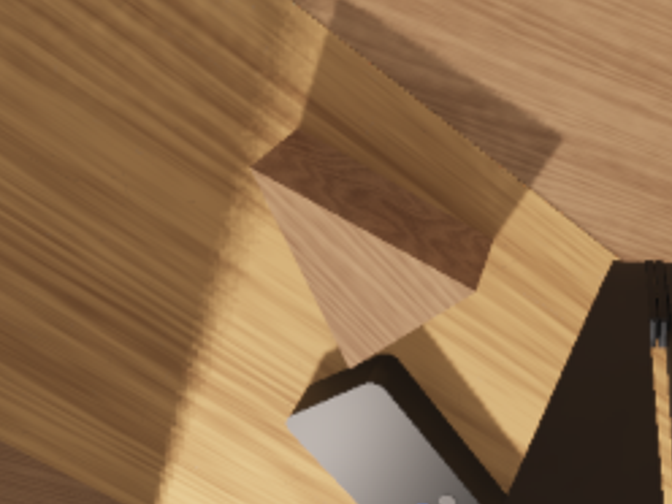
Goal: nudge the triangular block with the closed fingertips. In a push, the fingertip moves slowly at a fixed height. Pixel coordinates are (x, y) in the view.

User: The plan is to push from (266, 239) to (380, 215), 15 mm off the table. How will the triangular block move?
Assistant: It slides, and turns clockwise by about 45° (seen from above).
